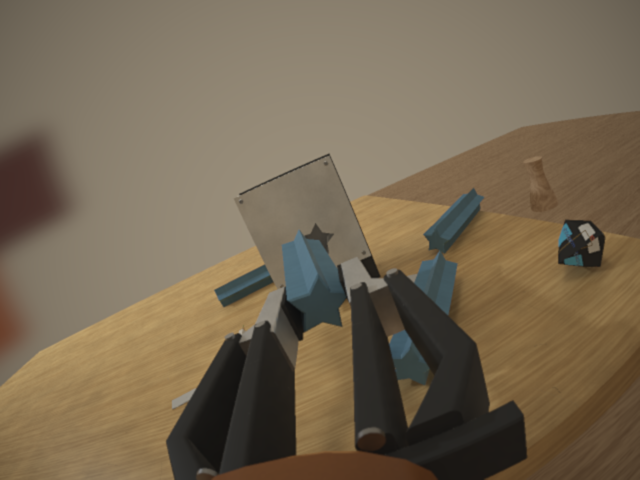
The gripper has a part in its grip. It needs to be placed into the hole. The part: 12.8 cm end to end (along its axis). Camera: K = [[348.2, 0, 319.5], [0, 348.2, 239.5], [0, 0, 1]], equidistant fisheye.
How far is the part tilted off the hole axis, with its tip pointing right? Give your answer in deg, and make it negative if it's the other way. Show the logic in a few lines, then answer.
Tip at (301, 248)
50 mm back along its center line: (306, 263)
If it were straight, that would be at (297, 266)
The difference has a component of 9.0 px right
At about 1.45 px/mm, that's 9.0 / 1.45 = 6.2 mm
Its rear end leans asin(6.2 / 50) = 7° that way, so its tip points left
Answer: -7
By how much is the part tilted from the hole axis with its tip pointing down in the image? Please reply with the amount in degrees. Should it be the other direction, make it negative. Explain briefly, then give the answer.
Tip at (301, 248)
50 mm back along its center line: (306, 263)
If it were straight, that would be at (297, 266)
The difference has a component of 2.5 px up in the image
At about 1.39 px/mm, that's 2.5 / 1.39 = 1.8 mm
Its rear end leans asin(1.8 / 50) = 2° that way, so its tip points down in the image
Answer: 2
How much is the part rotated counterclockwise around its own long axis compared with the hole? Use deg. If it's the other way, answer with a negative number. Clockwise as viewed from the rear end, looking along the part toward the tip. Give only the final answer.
0
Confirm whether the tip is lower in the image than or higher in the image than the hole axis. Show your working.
Tip at (301, 248), hole at (317, 241)
Gap along the axis ≈ 34.4 mm
Pushed straight in, it lands at (302, 238)
Its miss has a component of 2.4 px up in the image
Scale that way ≈ 1.05 px/mm
Offset = 2.4 / 1.05 = 2.3 mm
Answer: higher
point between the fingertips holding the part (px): (320, 292)
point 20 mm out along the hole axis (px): (317, 246)
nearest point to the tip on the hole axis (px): (317, 250)
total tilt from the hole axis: 7 degrees
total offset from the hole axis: 13.5 mm
